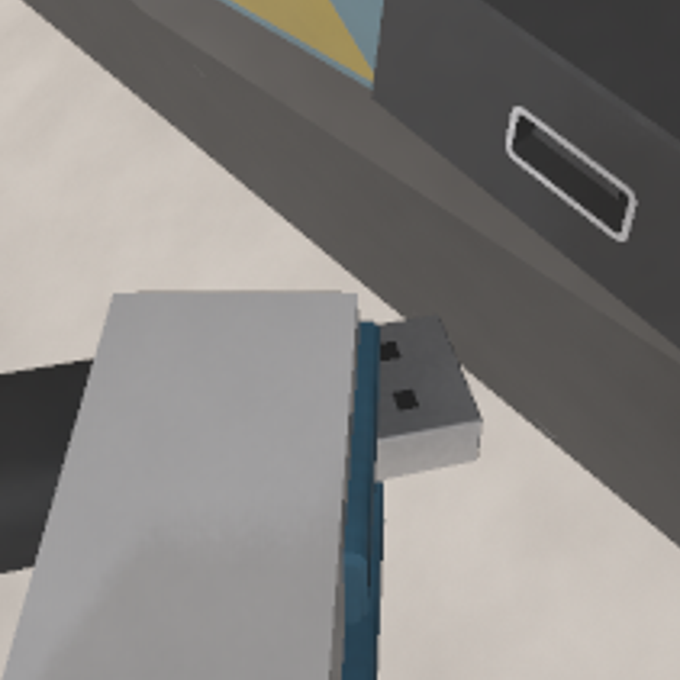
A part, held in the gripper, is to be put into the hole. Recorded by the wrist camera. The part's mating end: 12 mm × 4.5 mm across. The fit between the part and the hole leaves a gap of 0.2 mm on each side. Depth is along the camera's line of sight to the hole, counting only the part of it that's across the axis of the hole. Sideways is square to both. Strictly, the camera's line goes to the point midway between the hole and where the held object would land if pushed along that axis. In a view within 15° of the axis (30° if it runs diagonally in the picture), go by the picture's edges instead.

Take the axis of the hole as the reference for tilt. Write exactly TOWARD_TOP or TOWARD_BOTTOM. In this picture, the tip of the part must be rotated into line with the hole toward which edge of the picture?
TOWARD_TOP
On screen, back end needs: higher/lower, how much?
Lower, 28°
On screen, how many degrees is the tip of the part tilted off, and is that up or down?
28°, down
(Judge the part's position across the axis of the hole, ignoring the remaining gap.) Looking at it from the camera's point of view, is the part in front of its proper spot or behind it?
behind
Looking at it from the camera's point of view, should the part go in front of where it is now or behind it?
front
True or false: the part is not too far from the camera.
False
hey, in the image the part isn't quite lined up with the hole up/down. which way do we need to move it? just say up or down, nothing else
up
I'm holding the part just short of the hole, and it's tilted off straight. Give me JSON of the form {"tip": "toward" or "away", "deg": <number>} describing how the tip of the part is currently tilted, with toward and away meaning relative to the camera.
{"tip": "toward", "deg": 11}
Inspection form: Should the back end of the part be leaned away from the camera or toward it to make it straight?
The back end should be leaned 11° toward the camera.
